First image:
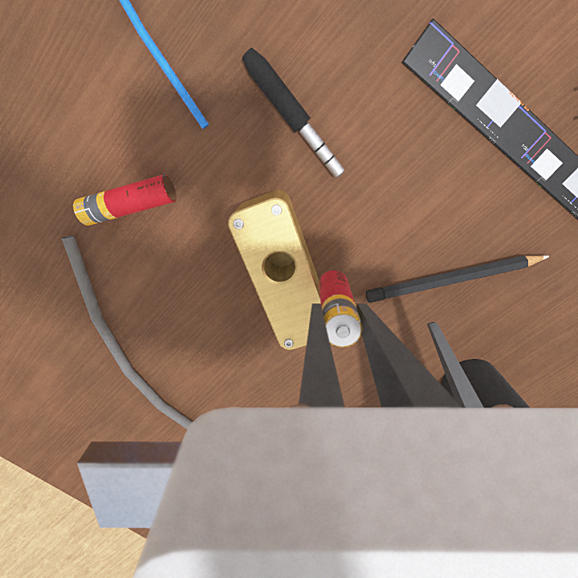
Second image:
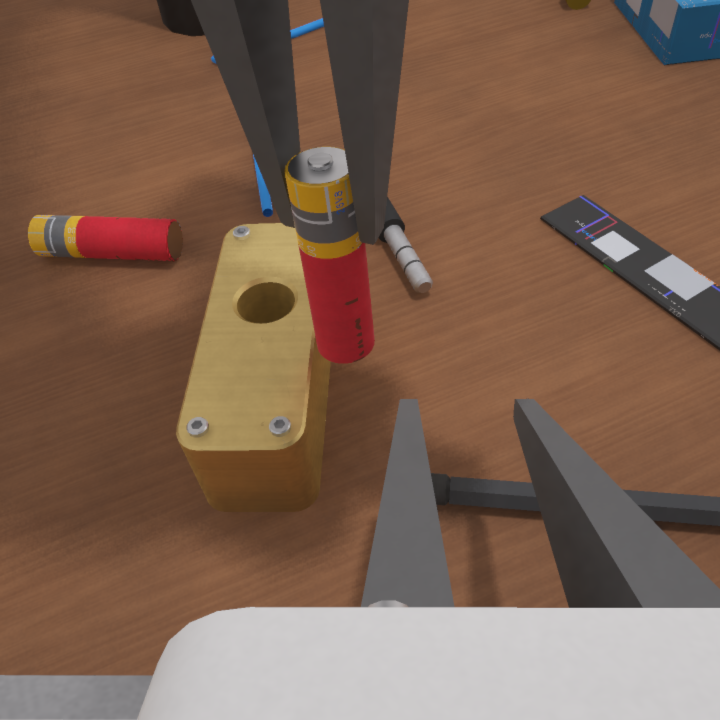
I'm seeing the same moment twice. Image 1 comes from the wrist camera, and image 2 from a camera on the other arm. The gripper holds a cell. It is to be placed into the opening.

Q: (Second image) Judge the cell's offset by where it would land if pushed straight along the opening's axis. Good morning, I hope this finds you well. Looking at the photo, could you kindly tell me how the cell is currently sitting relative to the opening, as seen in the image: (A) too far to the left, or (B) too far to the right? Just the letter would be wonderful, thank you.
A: B
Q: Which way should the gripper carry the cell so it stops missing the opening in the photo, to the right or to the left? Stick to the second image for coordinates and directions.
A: It should carry it to the left.
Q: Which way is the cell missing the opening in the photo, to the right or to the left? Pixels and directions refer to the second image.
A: It's missing it to the right.
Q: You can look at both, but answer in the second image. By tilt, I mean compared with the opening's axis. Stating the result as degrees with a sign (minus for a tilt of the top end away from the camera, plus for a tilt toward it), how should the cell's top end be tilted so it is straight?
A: +2.4°
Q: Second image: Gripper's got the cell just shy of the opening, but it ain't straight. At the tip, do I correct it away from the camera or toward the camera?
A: Away
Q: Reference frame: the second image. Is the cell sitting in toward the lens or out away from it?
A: in
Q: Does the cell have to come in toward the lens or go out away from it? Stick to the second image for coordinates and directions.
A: out
